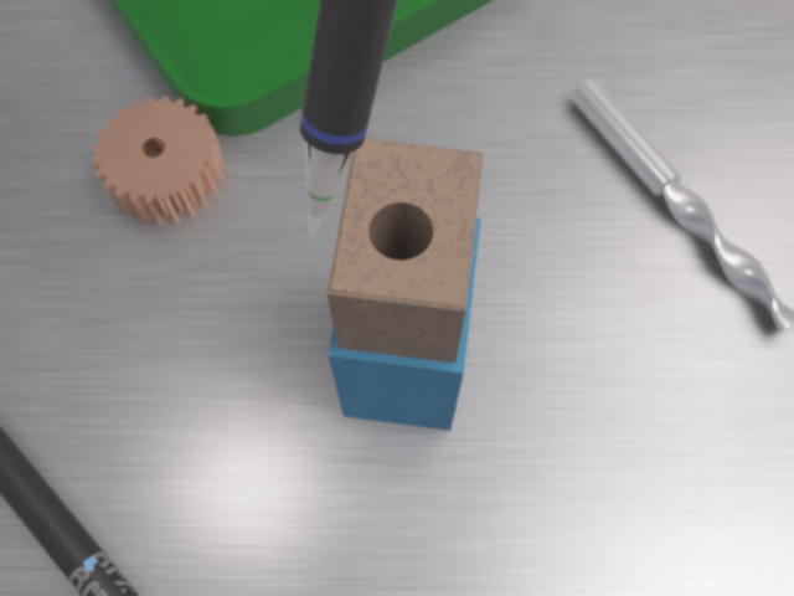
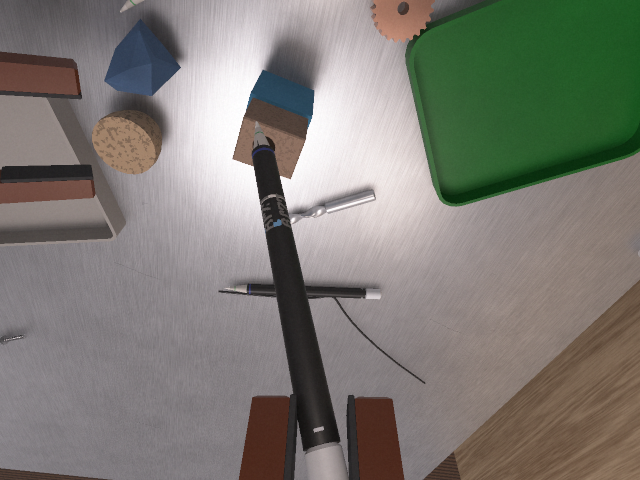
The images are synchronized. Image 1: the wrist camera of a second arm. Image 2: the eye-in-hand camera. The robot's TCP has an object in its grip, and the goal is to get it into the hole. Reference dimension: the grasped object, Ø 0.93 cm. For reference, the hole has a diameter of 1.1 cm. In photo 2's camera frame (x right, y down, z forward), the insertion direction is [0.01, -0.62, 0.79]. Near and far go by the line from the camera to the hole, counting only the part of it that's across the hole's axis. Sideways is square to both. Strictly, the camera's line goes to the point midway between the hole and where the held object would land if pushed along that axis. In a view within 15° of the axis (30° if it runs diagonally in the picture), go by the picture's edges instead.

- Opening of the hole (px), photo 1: [401, 231]
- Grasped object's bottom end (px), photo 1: [312, 233]
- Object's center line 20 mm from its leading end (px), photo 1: [331, 137]
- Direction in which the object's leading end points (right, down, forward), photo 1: [-0.21, 0.62, 0.75]
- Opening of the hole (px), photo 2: [263, 146]
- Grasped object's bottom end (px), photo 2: [256, 122]
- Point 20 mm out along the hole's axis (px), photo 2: [257, 165]
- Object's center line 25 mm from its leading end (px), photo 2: [264, 160]
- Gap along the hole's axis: 7.3 mm
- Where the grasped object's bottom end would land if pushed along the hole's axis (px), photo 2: [259, 116]
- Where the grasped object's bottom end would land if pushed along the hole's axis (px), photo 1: [316, 253]
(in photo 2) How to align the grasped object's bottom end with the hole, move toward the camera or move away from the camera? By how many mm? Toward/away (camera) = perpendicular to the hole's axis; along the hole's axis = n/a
13.2 mm away
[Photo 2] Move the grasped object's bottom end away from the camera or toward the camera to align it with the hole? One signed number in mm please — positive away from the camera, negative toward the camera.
13.2
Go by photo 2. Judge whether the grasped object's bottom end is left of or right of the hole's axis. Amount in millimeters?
6.7 mm left
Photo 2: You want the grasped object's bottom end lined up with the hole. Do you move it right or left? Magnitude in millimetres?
6.7 mm right
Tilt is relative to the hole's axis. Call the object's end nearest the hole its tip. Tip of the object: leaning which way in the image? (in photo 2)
Left
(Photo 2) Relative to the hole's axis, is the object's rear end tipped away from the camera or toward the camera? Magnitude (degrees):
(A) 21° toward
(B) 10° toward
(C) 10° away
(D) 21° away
C
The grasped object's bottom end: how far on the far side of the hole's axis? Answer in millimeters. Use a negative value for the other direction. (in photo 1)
-2.6
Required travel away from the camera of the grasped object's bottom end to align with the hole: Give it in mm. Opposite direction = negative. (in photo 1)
2.6
